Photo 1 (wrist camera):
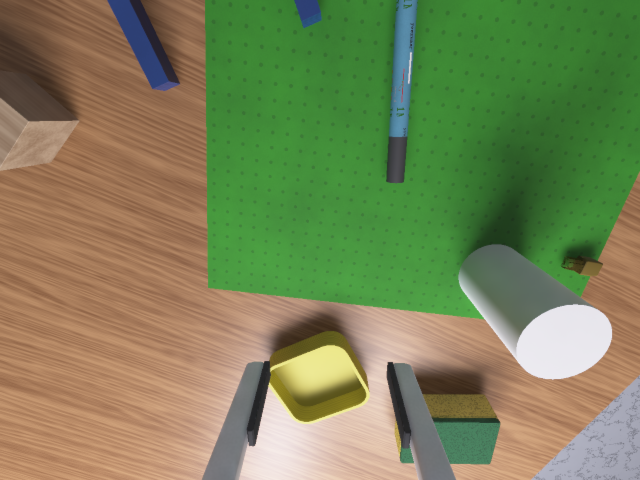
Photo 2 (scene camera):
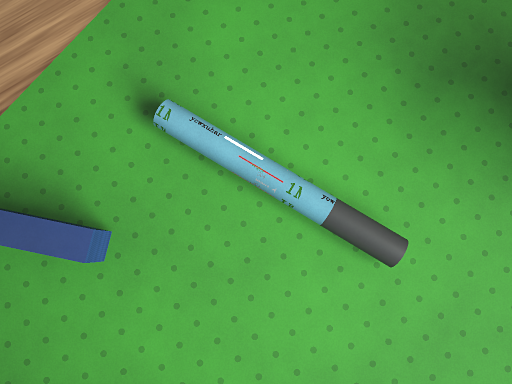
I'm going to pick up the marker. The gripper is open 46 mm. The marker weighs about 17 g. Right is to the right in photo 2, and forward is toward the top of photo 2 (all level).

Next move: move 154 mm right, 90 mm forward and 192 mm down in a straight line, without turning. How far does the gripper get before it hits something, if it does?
About 174 mm
